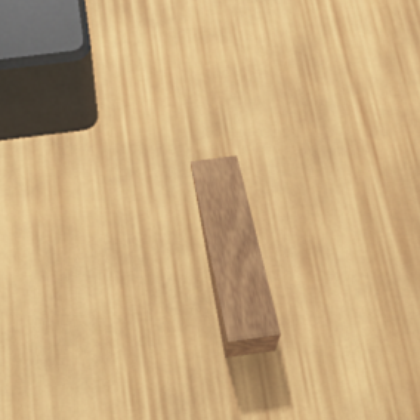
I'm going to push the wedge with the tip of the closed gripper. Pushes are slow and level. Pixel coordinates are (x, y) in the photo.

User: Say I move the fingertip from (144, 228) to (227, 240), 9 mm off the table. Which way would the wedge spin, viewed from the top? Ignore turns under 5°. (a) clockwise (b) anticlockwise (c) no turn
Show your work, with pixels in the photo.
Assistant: In the photo, it goes mostly right.
The center of mass is at (237, 273).
The push's line passes above the center of mass.
Pushing right, above the center of mass, turns it clockwise.
Answer: a
